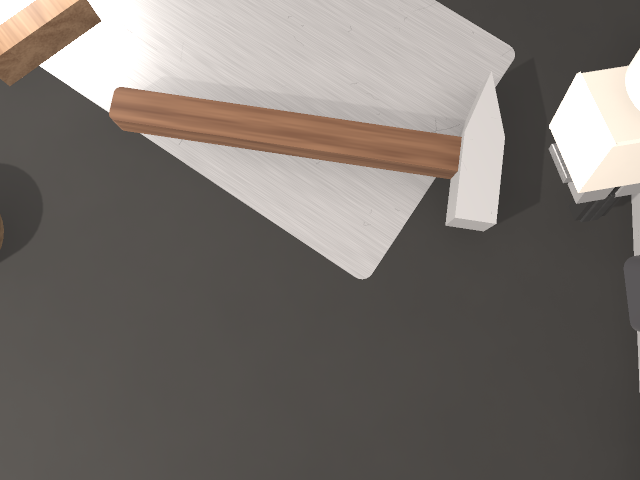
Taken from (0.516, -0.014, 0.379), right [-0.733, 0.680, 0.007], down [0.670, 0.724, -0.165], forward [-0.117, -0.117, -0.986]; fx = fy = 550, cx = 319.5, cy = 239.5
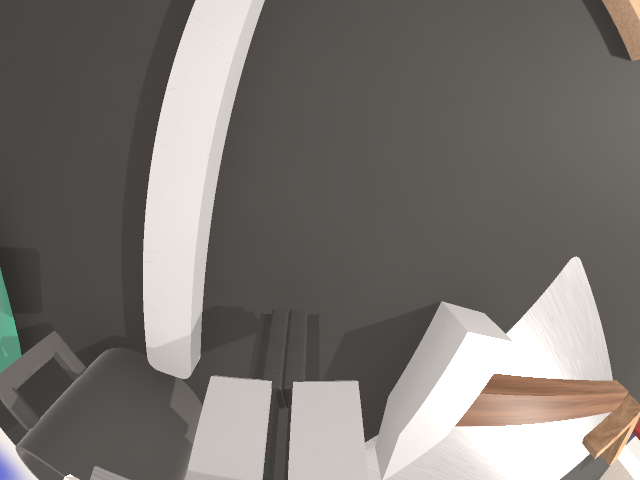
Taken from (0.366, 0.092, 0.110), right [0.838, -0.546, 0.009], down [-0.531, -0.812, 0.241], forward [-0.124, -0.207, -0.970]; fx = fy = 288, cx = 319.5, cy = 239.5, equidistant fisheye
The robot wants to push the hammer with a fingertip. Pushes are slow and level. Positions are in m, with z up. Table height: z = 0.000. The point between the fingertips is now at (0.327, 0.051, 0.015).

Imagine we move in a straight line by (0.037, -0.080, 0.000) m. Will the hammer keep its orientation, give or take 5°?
Yes.
